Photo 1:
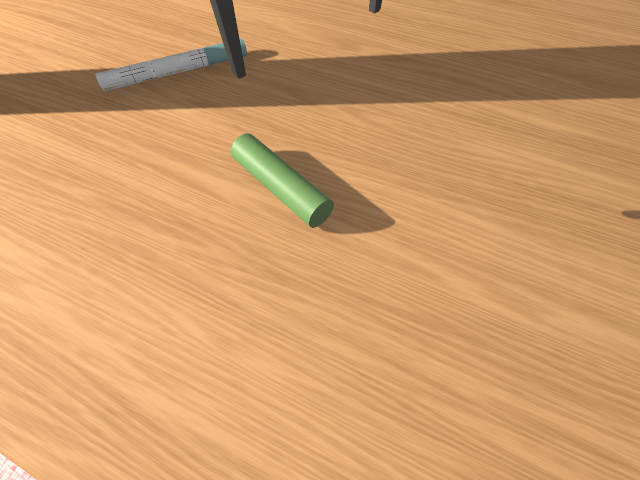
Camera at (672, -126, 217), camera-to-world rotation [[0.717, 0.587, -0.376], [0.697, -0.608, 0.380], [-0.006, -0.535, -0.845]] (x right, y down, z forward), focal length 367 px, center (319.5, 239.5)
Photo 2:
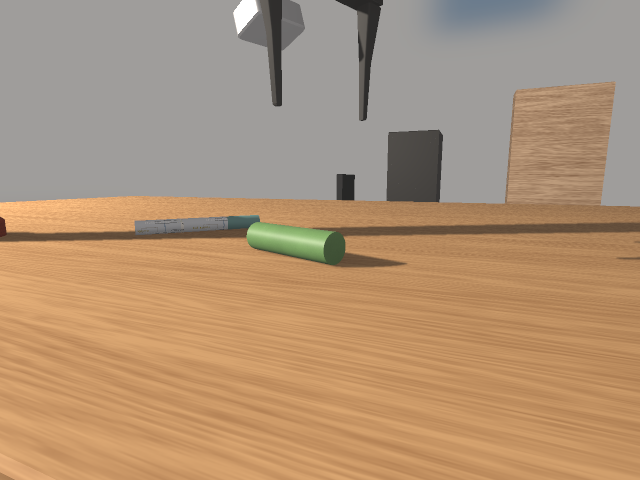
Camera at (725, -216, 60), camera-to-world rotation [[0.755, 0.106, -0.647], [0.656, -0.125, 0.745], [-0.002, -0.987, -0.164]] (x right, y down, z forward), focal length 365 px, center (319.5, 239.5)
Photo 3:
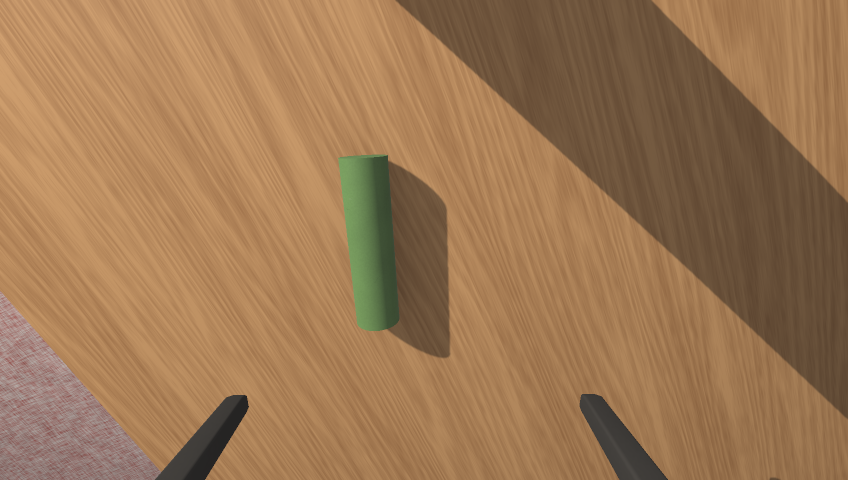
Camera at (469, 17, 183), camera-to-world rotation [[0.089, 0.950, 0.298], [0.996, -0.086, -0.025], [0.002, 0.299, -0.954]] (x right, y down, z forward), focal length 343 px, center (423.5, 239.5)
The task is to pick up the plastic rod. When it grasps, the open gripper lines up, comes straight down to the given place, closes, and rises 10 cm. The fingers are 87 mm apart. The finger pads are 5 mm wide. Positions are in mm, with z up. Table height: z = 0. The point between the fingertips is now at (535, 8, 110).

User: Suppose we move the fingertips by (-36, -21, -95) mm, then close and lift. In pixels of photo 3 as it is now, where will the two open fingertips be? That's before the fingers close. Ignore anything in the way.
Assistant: (281, 202) and (457, 202)

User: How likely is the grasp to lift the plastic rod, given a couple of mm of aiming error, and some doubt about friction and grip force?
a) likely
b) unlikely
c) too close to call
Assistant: c

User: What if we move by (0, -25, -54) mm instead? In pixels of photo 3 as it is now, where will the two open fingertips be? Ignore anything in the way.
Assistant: (252, 308) and (462, 307)

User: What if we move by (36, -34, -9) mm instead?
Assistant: (184, 479) and (454, 478)
